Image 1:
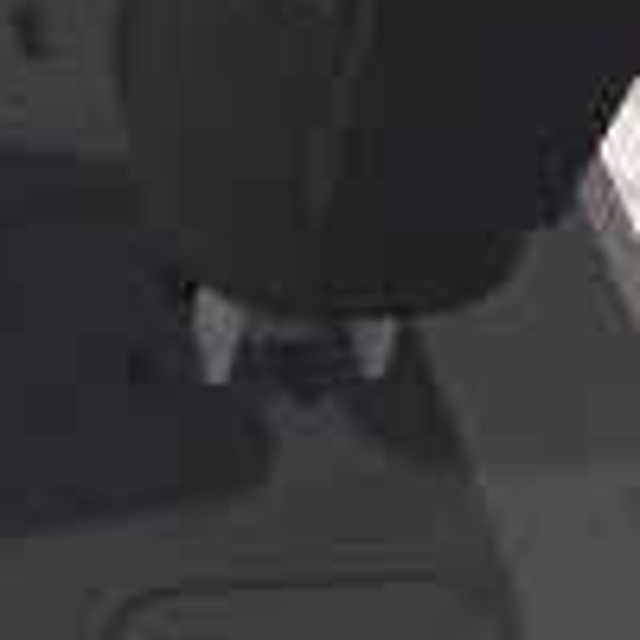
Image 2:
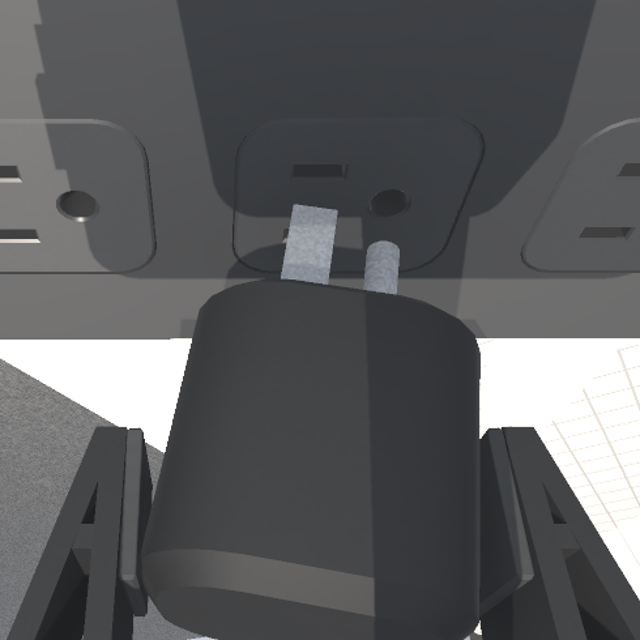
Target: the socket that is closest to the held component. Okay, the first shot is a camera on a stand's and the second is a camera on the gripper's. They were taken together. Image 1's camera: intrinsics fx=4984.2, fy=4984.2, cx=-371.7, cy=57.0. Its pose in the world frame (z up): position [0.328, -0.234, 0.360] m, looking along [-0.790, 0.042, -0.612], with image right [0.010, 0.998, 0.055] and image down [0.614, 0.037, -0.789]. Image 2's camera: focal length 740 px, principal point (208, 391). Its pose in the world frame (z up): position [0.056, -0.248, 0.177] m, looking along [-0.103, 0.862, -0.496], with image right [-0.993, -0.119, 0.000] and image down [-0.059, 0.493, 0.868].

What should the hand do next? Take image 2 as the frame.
Swing the held component's rear end 10 degrees to the right and 3 degrees further from the camera, pivoting on its tip. Move the held component 1 mm to the right and 5 mm nearer to the camera. Then slide it straight in.

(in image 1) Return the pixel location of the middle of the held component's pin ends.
(272, 302)

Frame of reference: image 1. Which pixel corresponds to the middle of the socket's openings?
(209, 332)

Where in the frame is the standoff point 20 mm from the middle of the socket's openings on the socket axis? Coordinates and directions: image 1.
(241, 138)

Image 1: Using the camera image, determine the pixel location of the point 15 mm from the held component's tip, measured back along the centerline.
(305, 181)

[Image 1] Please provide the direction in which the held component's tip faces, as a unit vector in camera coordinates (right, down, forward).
[-0.07, 0.66, 0.75]

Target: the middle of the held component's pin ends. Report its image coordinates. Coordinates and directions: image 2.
(344, 244)

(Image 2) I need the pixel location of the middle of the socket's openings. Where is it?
(348, 205)

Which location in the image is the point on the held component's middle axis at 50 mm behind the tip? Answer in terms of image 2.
(303, 566)

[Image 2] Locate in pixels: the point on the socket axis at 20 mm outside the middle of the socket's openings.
(362, 317)

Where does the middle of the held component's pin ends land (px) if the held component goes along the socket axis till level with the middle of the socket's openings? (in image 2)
(342, 227)

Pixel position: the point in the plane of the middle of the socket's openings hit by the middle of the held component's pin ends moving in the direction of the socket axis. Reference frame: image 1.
(267, 332)

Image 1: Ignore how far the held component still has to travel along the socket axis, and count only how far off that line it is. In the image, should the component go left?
Yes

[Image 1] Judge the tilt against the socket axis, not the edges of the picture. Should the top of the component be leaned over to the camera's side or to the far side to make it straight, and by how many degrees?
To the far side, 10 degrees.
